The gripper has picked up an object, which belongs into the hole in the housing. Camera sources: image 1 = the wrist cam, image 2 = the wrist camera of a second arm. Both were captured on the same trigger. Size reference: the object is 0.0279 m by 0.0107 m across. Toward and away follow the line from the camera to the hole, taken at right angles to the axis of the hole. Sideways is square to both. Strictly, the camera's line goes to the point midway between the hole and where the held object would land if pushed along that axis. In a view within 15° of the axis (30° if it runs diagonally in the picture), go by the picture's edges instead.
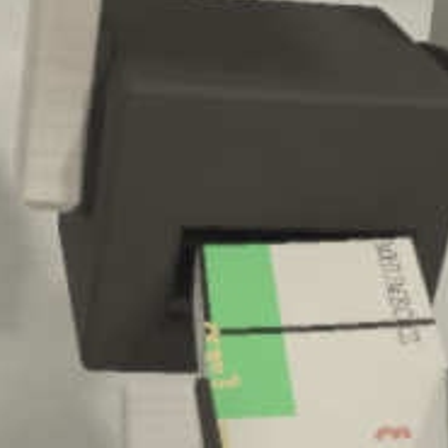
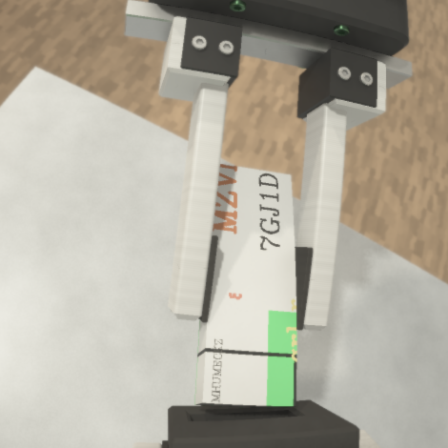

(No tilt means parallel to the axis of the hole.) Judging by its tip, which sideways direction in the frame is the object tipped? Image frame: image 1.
Right

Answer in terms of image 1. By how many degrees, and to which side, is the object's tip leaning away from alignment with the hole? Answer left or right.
11.5 degrees, right

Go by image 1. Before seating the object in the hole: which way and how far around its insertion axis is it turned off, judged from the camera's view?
counterclockwise 7.7°

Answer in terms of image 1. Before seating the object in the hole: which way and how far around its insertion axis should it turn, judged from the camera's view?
clockwise 7.7°

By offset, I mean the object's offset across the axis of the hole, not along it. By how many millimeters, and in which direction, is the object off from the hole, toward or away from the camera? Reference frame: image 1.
2.6 mm toward the camera

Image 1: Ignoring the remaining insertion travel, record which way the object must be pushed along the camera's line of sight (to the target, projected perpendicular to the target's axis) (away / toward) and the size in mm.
Away, 2.6 mm

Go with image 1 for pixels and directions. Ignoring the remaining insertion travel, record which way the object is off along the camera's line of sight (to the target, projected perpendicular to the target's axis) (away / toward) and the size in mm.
Toward, 2.6 mm

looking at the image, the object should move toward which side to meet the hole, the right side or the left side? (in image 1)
the left side

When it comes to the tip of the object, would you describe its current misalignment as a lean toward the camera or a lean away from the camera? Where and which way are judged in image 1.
Toward

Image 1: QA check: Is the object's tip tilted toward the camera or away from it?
The tip is tilted 10.1° toward the camera.

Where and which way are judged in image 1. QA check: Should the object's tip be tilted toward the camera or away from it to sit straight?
The tip should be tilted 10.1° away from the camera.
